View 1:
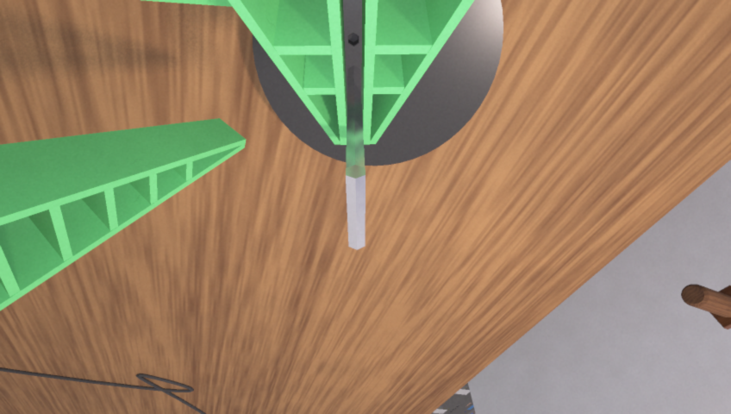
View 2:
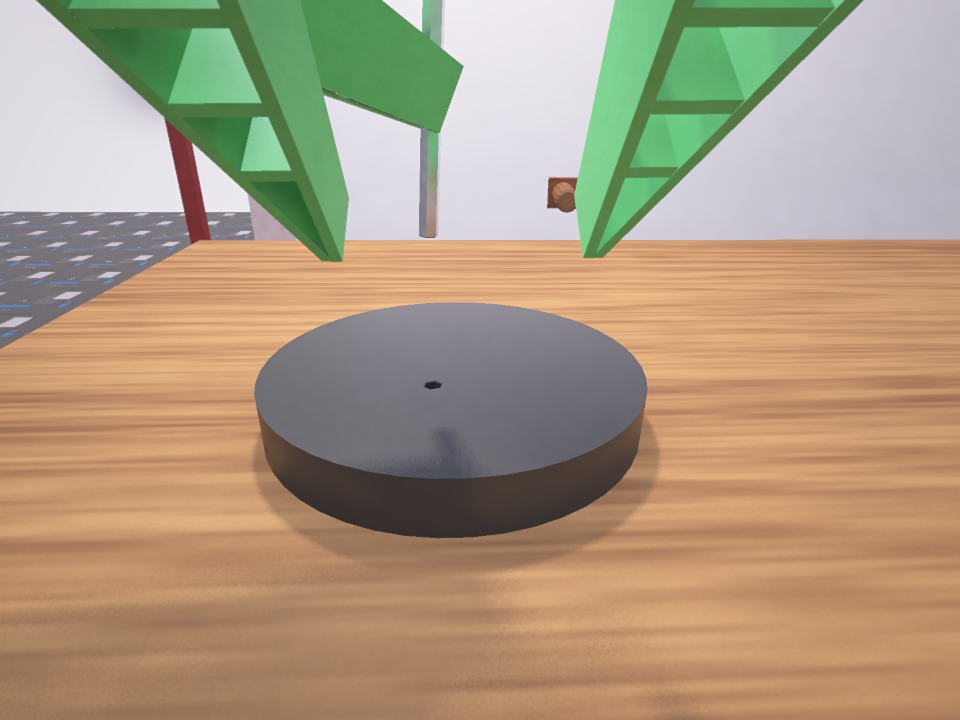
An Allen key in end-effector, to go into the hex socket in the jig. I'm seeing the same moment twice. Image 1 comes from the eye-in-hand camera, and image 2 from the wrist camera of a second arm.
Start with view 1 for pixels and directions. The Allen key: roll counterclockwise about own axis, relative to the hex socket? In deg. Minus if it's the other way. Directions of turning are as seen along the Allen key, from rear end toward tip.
0

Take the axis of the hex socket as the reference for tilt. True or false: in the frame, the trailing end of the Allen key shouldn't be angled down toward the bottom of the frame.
True

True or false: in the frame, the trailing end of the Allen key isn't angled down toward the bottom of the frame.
False

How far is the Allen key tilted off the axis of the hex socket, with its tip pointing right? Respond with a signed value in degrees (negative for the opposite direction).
0
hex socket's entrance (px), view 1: (353, 39)
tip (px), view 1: (354, 72)
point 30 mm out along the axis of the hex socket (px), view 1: (353, 63)
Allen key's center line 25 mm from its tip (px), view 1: (354, 108)
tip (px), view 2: (428, 236)
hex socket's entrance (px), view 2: (432, 384)
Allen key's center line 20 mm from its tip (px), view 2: (430, 144)
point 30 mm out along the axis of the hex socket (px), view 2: (429, 274)
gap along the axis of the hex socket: 0.0391 m
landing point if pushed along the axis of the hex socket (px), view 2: (432, 384)
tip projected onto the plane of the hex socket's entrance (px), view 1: (353, 39)
